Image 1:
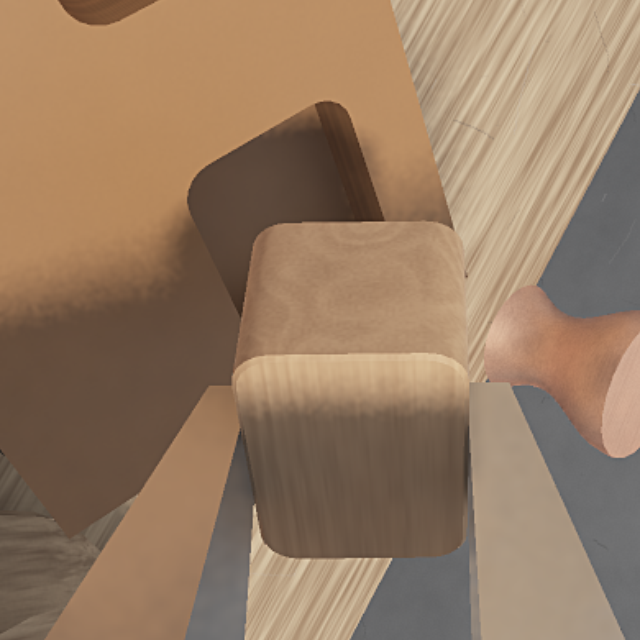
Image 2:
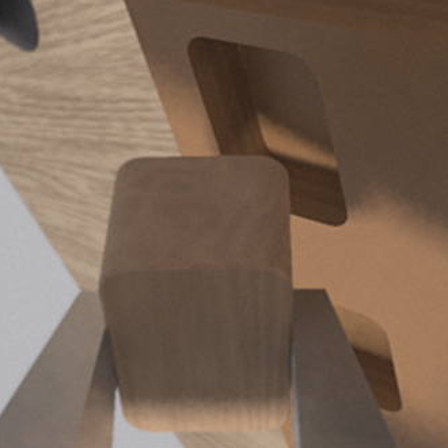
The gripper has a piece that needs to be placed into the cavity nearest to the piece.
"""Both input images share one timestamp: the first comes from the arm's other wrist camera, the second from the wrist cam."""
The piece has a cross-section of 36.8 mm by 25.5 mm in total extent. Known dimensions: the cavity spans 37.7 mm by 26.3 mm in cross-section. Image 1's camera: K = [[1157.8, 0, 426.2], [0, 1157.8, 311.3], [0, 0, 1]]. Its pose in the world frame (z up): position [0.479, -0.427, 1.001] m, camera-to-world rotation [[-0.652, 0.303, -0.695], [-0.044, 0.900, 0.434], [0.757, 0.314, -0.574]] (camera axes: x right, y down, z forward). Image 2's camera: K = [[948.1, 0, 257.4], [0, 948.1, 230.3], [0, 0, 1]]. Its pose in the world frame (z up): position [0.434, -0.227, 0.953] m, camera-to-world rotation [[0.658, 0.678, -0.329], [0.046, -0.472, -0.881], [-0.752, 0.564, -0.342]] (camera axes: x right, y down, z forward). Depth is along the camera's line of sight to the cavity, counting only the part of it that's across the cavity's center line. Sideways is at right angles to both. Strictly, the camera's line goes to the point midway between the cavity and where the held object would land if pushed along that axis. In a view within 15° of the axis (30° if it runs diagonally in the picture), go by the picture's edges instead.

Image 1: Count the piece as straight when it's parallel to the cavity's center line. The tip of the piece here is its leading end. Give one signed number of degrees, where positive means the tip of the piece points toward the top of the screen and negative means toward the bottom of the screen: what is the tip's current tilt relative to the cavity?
32.0
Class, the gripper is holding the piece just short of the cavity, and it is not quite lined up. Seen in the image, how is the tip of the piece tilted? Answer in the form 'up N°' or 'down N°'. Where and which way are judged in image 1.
up 32.0°
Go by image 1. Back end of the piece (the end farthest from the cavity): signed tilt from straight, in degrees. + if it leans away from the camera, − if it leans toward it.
-13.2°
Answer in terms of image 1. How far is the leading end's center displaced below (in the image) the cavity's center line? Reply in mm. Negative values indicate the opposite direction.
3
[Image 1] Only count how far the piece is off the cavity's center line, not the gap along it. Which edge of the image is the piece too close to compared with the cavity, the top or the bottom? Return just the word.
bottom
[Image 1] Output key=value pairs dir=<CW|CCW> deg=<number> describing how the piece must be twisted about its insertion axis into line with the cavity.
dir=CCW deg=12.3
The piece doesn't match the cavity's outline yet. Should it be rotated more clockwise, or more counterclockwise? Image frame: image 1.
It should be rotated more counterclockwise.
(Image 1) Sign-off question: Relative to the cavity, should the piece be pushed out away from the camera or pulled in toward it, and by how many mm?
Out away from the camera, 3 mm
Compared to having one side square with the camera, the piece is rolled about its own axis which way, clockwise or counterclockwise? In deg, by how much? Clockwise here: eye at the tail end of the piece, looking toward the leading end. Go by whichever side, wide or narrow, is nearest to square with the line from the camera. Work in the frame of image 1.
counterclockwise, 5.0 degrees
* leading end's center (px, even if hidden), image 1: (364, 329)
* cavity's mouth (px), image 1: (302, 238)
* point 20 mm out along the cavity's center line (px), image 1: (373, 304)
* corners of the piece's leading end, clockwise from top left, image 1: (253, 224), (459, 221), (458, 419), (284, 421)
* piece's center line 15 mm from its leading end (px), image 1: (360, 417)
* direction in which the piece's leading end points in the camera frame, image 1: [0.00, -0.69, 0.72]
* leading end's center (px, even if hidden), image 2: (207, 244)
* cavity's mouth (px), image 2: (269, 135)
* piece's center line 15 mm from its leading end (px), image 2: (203, 316)
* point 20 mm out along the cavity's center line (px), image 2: (201, 211)
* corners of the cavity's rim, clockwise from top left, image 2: (180, 32), (312, 56), (352, 232), (234, 197)
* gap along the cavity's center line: 25 mm
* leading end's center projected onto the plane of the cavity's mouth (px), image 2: (290, 147)
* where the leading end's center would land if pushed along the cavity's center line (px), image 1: (275, 245)
